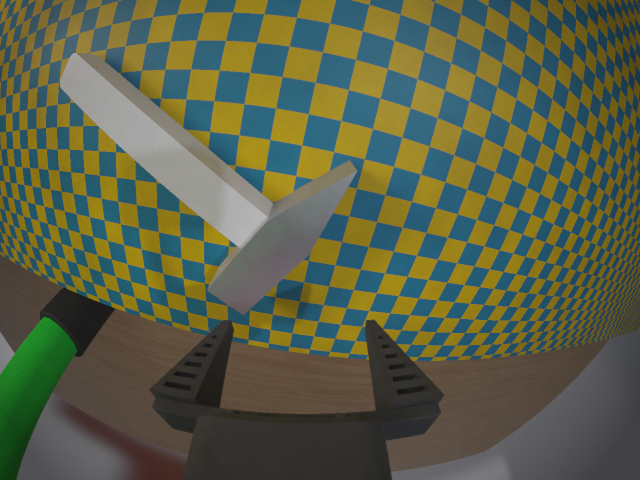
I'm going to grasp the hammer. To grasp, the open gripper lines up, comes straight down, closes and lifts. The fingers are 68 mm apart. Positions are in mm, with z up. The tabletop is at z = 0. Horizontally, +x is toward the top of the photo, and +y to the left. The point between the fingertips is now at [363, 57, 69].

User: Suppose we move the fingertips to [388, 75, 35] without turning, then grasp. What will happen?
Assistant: The fingers miss it, and close on air.

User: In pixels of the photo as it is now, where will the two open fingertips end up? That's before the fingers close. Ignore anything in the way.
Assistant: [211, 250] and [328, 249]

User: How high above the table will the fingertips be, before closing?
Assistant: 35 mm
